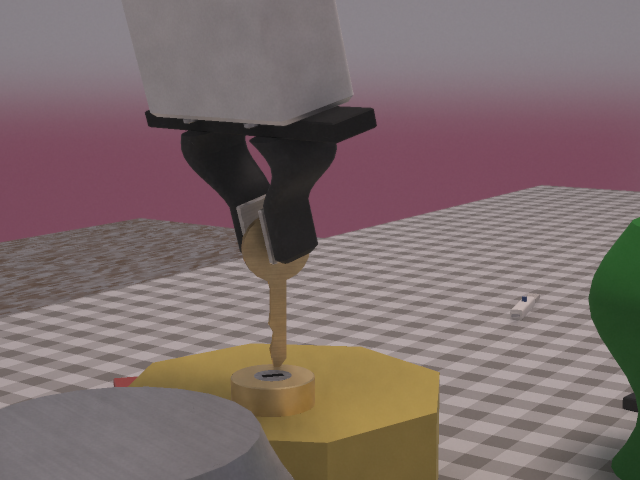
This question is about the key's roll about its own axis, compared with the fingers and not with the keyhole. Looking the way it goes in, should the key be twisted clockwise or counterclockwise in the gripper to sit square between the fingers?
It should be twisted counterclockwise in the gripper.

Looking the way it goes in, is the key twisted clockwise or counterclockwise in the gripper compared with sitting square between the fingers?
It's twisted clockwise in the gripper.

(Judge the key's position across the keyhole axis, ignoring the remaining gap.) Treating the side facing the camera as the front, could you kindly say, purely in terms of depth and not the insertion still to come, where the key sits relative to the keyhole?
Behind it

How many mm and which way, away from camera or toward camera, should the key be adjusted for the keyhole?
9.7 mm toward the camera.

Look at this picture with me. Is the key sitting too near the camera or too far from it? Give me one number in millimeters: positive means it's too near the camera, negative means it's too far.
-9.7 mm

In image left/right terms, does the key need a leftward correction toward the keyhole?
Yes

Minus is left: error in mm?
1.3 mm
